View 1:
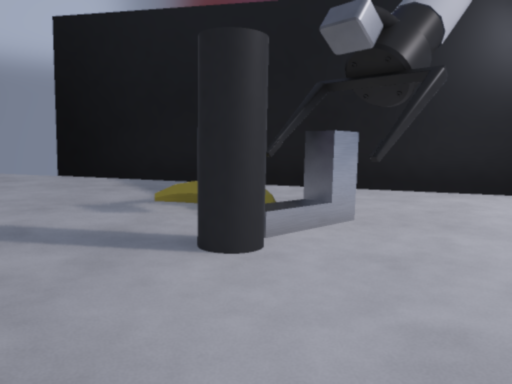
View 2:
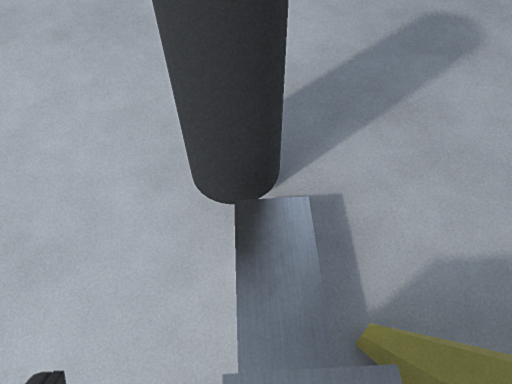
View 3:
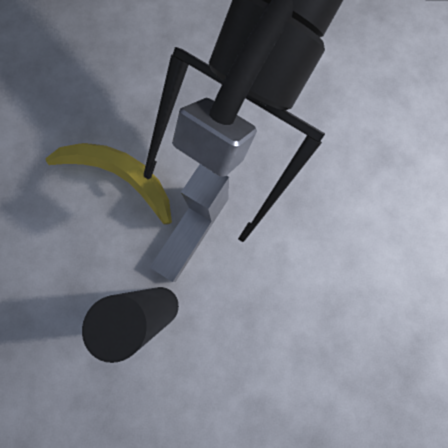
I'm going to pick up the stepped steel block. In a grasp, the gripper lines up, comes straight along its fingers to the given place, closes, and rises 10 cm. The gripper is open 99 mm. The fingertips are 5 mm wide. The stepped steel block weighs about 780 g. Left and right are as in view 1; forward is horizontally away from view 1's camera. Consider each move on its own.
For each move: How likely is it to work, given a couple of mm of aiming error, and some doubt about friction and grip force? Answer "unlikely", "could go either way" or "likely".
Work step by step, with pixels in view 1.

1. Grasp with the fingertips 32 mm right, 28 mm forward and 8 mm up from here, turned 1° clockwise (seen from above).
Open fingertips: (303, 146) and (402, 148)
Their height above the table: 60 mm
Way in: clear.
Between the pads: nothing. They close 4 mm short of it.
Answer: unlikely

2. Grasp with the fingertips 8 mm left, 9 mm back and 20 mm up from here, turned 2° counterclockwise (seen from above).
Open fingertips: (258, 131) and (364, 130)
Their height above the table: 71 mm
Way in: clear.
Between the pads: nothing. They close 6 mm to the side of it.
Answer: unlikely
